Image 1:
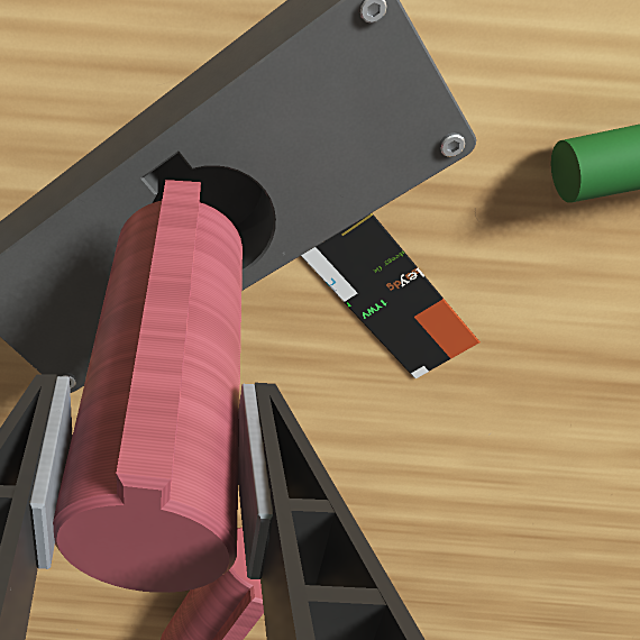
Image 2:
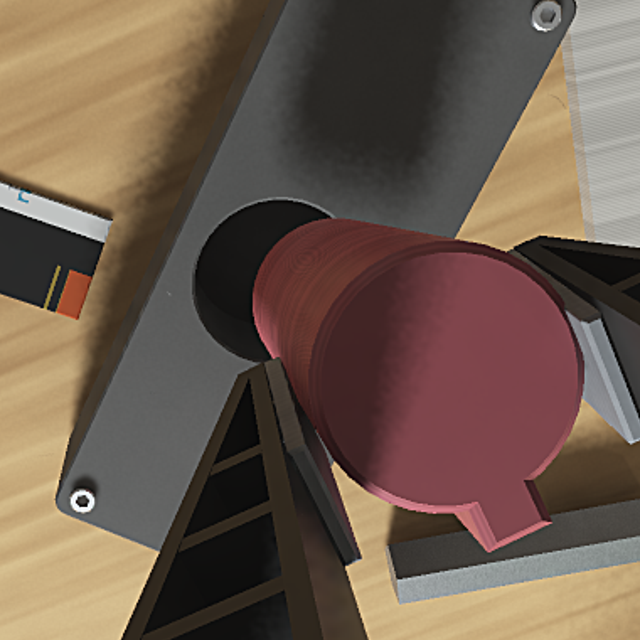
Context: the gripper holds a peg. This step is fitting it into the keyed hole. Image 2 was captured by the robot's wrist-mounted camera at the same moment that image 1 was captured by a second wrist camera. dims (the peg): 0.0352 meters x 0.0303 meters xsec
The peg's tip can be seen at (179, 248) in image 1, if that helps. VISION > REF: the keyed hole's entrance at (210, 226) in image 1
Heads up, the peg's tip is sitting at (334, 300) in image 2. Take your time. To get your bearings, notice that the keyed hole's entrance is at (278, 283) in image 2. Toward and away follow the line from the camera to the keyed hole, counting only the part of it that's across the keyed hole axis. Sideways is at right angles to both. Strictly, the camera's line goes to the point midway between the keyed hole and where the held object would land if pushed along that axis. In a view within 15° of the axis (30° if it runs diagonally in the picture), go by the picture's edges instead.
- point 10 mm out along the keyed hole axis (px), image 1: (211, 244)
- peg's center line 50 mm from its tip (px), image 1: (159, 409)
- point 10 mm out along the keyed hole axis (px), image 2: (283, 296)
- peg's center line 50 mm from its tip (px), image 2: (391, 340)
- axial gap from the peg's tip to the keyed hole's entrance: 1.69 cm
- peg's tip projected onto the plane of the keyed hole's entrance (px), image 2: (321, 277)
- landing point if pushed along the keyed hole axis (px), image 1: (179, 216)
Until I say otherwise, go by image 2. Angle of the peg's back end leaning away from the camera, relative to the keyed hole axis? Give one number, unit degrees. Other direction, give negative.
-9
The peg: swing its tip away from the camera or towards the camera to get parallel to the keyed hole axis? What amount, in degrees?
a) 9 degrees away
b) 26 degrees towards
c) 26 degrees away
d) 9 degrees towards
d
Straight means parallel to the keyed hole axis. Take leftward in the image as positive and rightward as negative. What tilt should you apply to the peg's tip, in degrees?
-4°
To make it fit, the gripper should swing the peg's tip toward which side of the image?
Right
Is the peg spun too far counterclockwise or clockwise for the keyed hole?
Clockwise
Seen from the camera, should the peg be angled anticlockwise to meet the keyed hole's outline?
Yes
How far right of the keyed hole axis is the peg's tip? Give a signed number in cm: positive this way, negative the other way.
0.83
